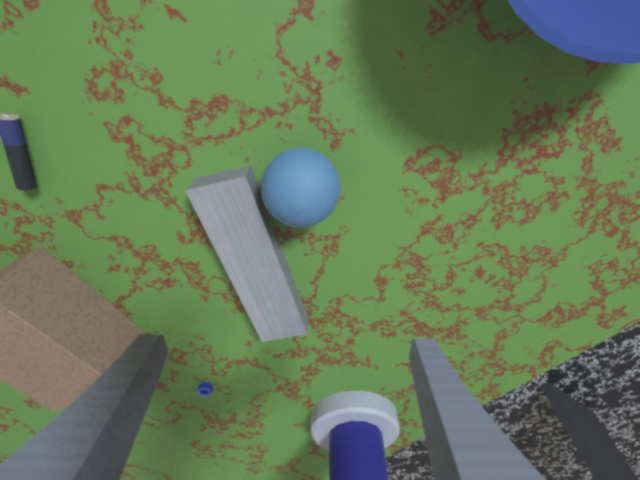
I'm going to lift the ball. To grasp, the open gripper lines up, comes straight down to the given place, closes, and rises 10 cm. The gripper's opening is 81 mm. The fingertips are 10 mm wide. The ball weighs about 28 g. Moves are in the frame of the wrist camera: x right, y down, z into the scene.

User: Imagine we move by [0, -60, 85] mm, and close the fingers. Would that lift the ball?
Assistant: Yes.

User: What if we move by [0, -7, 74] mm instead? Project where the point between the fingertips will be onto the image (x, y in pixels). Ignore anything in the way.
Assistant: [300, 290]

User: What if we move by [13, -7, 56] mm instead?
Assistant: [325, 295]
